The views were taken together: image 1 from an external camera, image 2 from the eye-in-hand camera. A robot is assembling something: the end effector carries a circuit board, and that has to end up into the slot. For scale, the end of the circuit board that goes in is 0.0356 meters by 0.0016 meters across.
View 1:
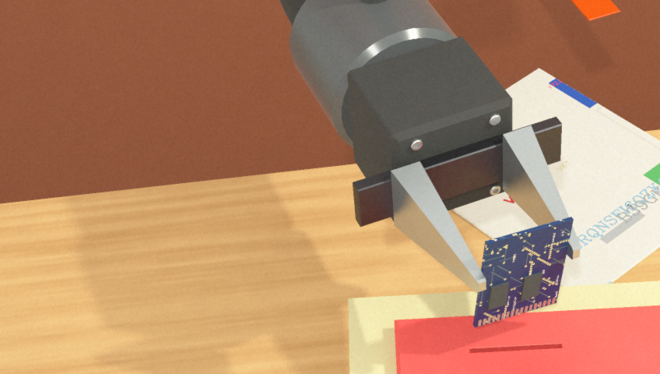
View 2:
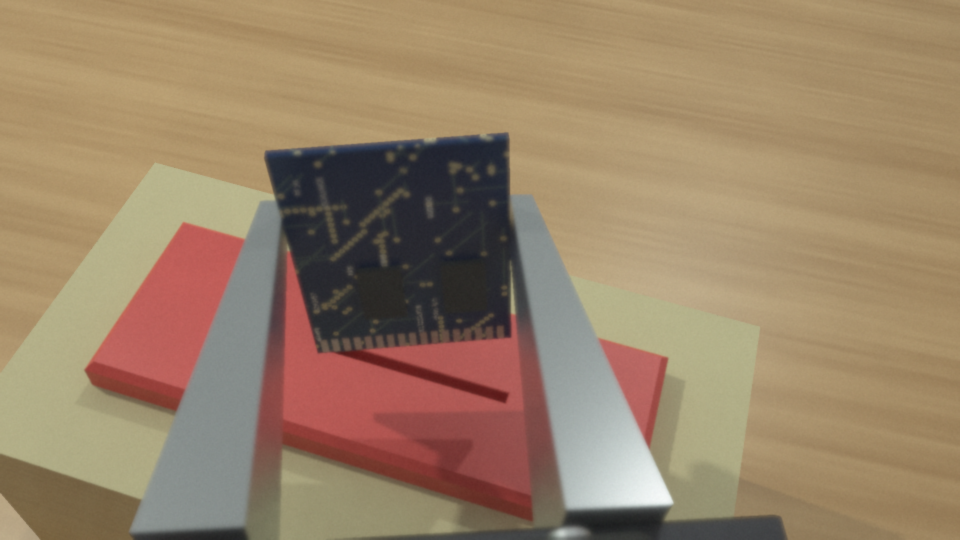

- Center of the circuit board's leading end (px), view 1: (514, 314)
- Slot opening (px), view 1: (515, 348)
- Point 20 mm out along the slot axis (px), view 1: (516, 313)
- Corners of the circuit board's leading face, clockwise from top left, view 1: (472, 325), (554, 300), (556, 303), (474, 328)
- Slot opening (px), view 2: (420, 372)
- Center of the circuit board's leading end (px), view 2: (414, 342)
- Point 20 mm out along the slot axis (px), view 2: (420, 315)
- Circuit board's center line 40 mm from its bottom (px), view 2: (392, 184)
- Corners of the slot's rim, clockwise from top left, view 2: (337, 343), (508, 393), (505, 402), (333, 352)
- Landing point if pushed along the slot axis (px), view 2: (414, 386)
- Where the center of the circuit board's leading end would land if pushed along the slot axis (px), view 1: (514, 341)
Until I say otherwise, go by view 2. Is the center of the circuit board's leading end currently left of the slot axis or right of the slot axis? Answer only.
Left
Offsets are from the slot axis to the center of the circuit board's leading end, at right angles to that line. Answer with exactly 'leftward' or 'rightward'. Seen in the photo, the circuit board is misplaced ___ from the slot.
leftward
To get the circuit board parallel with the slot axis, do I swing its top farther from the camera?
No
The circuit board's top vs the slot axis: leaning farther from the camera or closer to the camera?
Farther
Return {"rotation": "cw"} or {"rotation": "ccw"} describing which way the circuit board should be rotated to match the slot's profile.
{"rotation": "cw"}
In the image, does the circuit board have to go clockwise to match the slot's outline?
Yes.
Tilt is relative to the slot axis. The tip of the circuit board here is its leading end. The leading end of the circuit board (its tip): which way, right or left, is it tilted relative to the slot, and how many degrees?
Right, 5°
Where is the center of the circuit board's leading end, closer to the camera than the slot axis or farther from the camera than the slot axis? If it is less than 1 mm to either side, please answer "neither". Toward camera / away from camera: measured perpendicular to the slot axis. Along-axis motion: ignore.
Closer
